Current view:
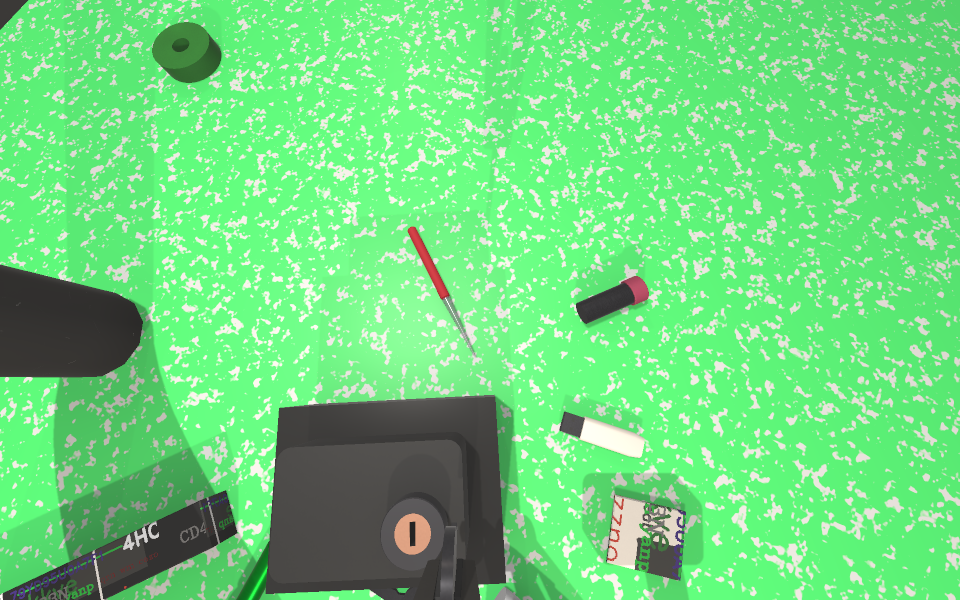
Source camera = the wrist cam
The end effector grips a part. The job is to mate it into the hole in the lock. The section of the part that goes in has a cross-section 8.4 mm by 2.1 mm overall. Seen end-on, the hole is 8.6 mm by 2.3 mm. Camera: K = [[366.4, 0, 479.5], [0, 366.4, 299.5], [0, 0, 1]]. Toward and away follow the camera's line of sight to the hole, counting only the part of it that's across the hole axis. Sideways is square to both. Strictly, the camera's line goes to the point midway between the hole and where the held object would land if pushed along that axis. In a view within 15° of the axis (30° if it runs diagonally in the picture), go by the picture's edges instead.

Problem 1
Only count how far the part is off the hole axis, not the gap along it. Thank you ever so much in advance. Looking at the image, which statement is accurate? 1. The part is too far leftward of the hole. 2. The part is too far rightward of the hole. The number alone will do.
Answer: 2

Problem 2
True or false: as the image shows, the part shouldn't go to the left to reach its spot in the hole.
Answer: False

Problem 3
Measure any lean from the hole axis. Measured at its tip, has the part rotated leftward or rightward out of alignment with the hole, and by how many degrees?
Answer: Leftward, 3°

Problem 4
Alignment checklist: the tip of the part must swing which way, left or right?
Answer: right

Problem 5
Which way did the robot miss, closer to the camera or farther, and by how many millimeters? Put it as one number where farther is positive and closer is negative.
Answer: -7.5 mm

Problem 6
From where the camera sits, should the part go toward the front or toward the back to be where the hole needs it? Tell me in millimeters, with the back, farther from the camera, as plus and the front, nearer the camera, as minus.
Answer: +7.5 mm

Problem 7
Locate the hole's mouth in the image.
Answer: (412, 533)

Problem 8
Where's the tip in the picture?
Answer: (454, 531)

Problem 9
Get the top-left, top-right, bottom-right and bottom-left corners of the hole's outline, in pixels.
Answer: (409, 521), (415, 521), (415, 546), (409, 546)

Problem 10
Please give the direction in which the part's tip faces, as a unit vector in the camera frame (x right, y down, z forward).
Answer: [-0.03, 0.22, 0.97]

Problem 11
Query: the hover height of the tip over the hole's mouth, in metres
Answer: 0.0015

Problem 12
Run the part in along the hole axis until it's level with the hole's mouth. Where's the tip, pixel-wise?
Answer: (454, 530)
